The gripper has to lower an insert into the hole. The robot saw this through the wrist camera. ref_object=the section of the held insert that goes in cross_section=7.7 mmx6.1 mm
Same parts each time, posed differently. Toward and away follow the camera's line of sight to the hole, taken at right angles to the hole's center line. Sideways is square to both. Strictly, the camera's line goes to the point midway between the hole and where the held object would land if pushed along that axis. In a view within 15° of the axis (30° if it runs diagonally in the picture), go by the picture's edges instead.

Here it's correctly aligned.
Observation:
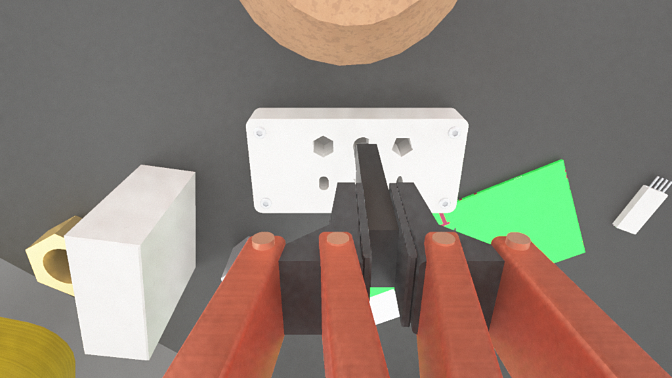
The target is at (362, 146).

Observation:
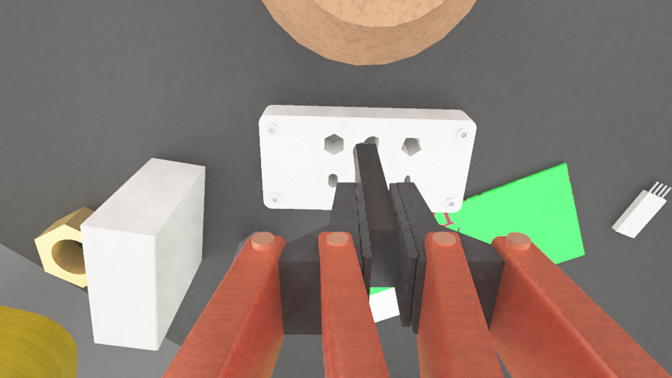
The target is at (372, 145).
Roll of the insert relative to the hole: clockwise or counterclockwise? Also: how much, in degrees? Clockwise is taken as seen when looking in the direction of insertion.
2° counterclockwise
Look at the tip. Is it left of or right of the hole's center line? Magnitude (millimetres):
4.6 mm left
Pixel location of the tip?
(362, 151)
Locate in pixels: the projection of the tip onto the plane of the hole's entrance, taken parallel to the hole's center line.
(361, 143)
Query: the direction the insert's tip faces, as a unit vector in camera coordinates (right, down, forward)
[-0.01, -0.45, 0.89]

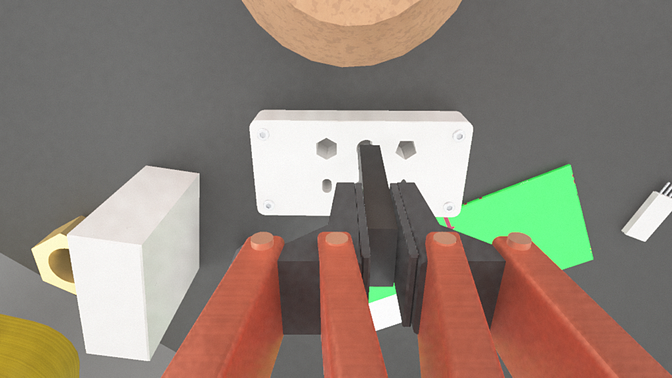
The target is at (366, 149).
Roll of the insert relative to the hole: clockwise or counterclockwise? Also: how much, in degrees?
0°
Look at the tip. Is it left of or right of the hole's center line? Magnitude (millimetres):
0.1 mm right
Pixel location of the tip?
(366, 152)
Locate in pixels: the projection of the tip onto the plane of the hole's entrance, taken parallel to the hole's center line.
(366, 149)
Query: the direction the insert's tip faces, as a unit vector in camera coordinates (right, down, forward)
[0.02, -0.44, 0.90]

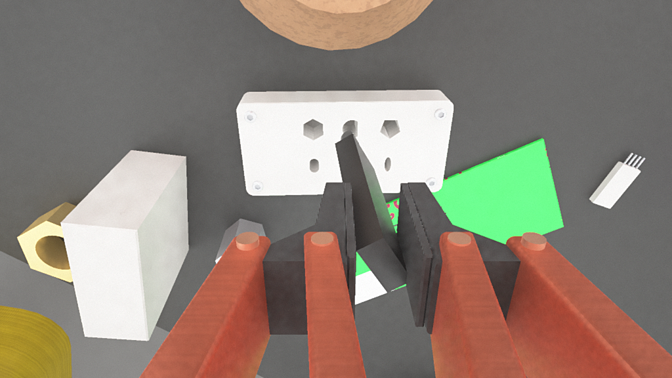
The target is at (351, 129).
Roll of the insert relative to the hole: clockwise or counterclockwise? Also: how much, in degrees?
30° counterclockwise
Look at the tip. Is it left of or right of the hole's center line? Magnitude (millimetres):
1.5 mm left
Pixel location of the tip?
(350, 138)
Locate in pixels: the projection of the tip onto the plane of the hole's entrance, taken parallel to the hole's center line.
(348, 127)
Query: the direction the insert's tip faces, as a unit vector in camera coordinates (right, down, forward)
[-0.09, -0.54, 0.84]

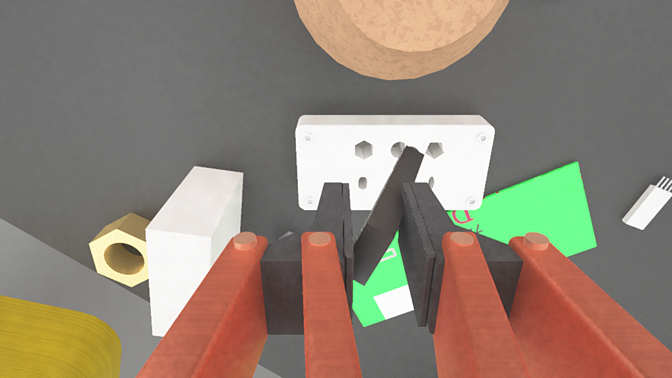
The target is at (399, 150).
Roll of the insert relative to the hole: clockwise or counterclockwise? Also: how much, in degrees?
23° clockwise
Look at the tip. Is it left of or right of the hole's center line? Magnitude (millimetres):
3.5 mm right
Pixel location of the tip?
(410, 155)
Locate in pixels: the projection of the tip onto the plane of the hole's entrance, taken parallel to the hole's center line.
(401, 134)
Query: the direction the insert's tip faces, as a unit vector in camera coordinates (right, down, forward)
[0.31, -0.41, 0.86]

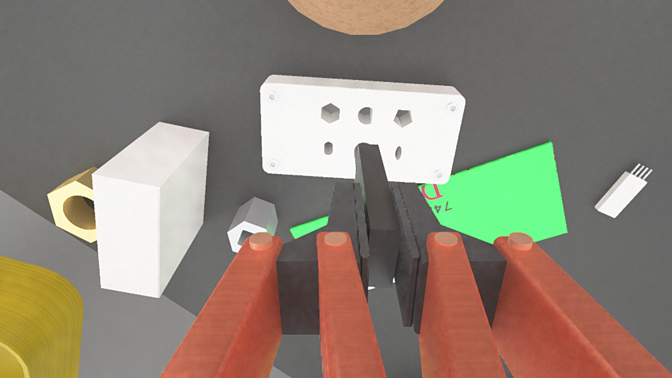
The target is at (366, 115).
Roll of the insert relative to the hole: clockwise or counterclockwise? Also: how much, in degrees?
0°
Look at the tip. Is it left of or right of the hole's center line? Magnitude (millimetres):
2.8 mm left
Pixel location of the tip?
(363, 151)
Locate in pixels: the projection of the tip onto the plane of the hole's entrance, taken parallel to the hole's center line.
(361, 130)
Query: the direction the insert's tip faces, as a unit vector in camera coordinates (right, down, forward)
[0.00, -0.45, 0.89]

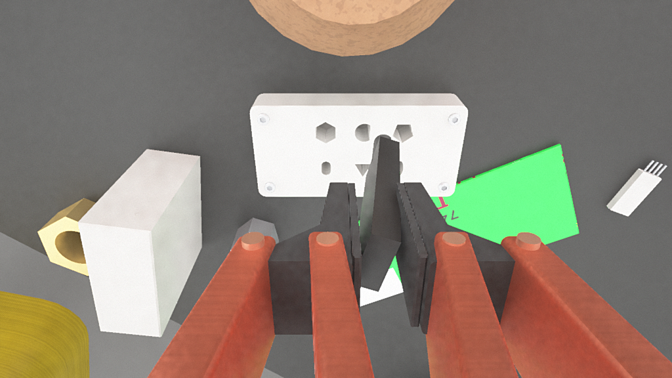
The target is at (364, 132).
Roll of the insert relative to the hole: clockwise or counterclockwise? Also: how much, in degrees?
15° clockwise
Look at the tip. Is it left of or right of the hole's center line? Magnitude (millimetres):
6.8 mm right
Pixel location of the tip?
(383, 142)
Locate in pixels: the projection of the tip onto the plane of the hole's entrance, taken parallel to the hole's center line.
(380, 131)
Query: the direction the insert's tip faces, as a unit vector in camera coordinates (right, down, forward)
[0.13, -0.51, 0.85]

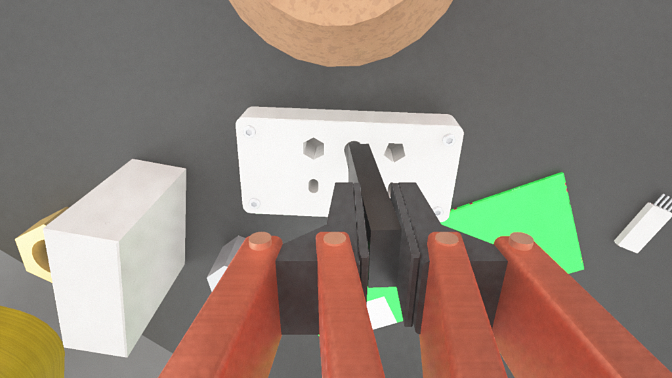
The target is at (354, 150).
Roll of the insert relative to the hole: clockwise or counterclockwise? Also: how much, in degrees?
2° counterclockwise
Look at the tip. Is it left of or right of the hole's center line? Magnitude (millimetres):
0.0 mm
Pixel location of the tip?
(354, 150)
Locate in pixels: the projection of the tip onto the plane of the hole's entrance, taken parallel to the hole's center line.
(354, 150)
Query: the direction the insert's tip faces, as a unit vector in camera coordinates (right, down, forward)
[-0.06, -0.45, 0.89]
